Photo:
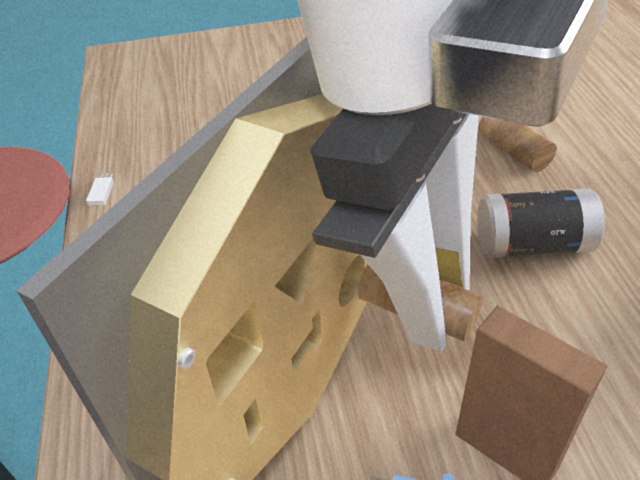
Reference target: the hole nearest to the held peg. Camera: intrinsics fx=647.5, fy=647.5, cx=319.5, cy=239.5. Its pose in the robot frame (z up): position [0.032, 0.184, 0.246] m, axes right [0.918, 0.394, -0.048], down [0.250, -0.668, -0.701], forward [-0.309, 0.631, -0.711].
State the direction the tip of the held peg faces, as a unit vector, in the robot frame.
[-0.99, 0.12, 0.00]
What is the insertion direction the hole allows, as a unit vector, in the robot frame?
[-0.99, 0.12, 0.00]
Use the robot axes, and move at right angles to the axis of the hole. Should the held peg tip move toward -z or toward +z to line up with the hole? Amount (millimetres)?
+z, 1.7 mm
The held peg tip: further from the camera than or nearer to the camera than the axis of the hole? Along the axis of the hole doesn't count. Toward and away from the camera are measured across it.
Further
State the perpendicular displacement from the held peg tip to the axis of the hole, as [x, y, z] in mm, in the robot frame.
[-0.8, -6.6, 1.7]
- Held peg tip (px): (368, 277)
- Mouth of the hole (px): (352, 280)
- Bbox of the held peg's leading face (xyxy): [357, 255, 378, 299]
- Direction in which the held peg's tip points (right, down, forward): [-0.87, -0.33, 0.38]
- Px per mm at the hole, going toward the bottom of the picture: 2.1
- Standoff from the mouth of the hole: 5.3 mm
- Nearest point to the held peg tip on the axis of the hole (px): (362, 284)
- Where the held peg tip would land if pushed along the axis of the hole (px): (358, 273)
